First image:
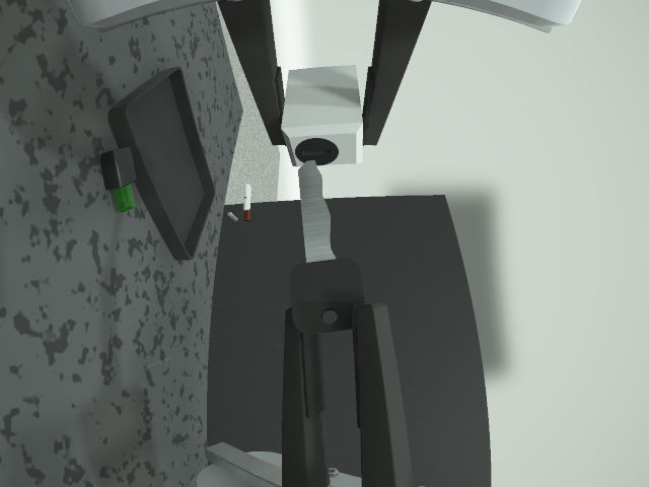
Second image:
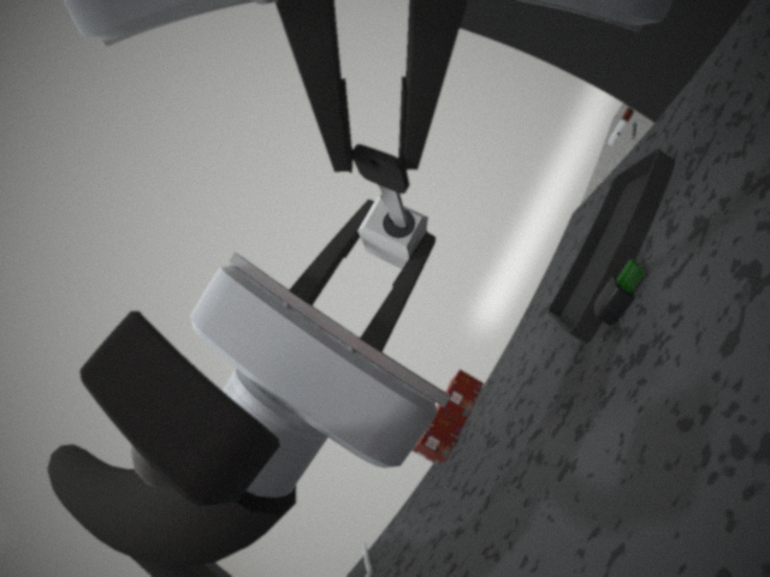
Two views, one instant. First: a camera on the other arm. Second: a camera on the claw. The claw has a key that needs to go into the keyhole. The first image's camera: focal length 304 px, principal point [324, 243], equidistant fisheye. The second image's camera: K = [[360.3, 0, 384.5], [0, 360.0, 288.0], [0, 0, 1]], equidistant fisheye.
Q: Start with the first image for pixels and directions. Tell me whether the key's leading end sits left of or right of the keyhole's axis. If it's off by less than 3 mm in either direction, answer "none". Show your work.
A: Leading end at [311, 162], keyhole at [316, 152]
Gap along the axis ≈ 6.1 mm
Pushed straight in, it lands at [311, 148]
Its miss has a component of 5.3 px left
Scale that way ≈ 3.01 px/mm
Offset = 5.3 / 3.01 = 1.8 mm
Answer: none
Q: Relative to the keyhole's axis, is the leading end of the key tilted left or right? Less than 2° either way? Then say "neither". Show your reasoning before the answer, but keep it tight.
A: Leading end at [311, 162]
50 mm back along its center line: [330, 322]
If it were straight, that would be at [308, 324]
The difference has a component of 22.4 px right
At about 3.97 px/mm, that's 22.4 / 3.97 = 5.6 mm
Its back end leans asin(5.6 / 50) = 6° that way, so its leading end points left
Answer: Left
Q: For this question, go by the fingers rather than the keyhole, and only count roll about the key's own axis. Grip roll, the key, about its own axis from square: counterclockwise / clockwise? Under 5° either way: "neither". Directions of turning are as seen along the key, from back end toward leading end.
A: Clockwise
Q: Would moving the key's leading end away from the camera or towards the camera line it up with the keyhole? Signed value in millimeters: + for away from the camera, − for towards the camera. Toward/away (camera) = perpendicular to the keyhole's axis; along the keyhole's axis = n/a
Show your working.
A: The first image: leading end at [311, 162], keyhole at [316, 152]
The second image: leading end at [398, 223], keyhole at [399, 223]
Let g be the gap along the axis, d the offset away from the first image's camera, and s the offset to the right in the first image
s ≈ -1.8 mm
In the first image it looks 3.2 mm out along the axis: 0.77 g + 0.64 d + 0.01 s = 3.2
In the second image it looks -0.1 mm across the axis (right is positive): 0.63 d - 0.77 s = -0.1
Solving: g = 6.1 mm, d = -2.4 mm
Answer: 2.4
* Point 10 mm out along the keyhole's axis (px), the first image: [316, 176]
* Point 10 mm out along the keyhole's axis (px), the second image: [398, 214]
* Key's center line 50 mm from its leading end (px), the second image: [376, 157]
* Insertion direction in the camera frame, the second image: [0.07, 0.20, 0.98]
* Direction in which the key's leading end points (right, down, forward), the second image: [0.17, 0.25, 0.95]
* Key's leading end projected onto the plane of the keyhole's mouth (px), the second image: [399, 229]
